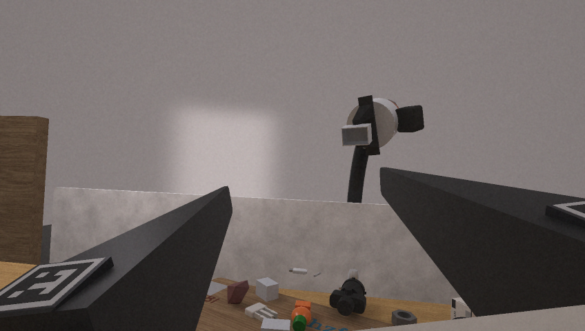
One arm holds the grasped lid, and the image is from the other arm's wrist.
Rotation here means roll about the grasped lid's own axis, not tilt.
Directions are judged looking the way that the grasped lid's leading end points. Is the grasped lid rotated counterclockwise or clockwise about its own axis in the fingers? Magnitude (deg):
Counterclockwise, 5°
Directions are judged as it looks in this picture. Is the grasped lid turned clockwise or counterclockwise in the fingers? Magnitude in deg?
Clockwise, 5°
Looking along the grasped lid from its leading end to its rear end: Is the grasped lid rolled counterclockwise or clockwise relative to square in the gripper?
Clockwise
